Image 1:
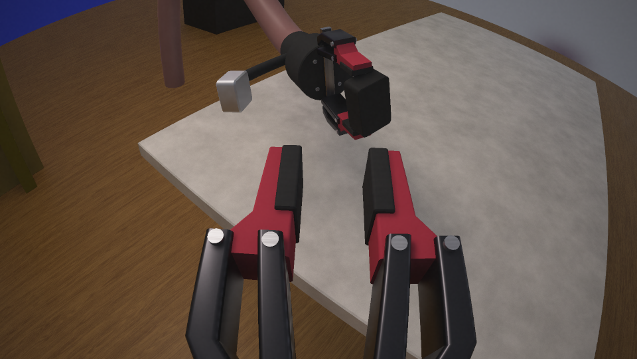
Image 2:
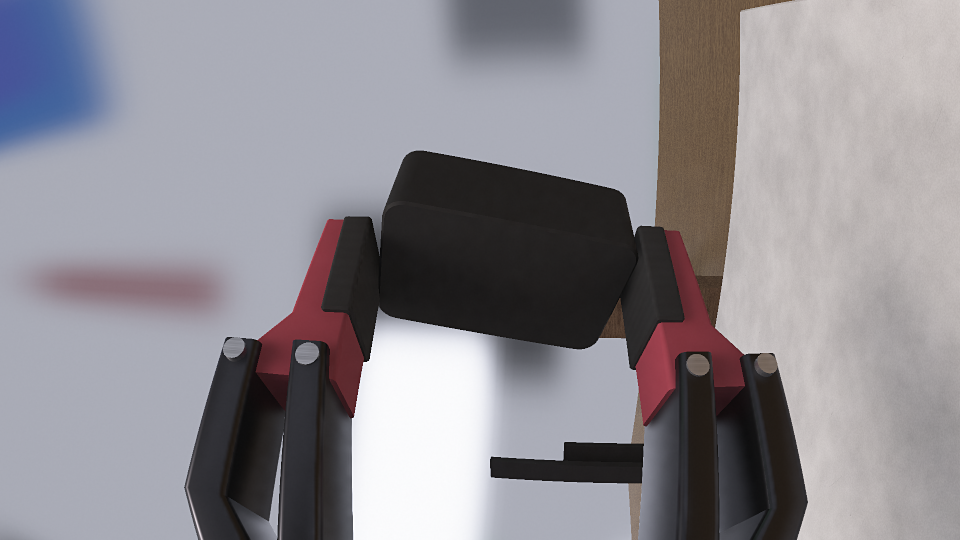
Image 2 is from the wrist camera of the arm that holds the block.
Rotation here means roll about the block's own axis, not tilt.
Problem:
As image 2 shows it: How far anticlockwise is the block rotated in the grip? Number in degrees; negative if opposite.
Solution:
-9
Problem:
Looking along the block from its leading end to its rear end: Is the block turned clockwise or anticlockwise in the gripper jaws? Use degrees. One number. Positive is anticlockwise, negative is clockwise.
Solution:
9
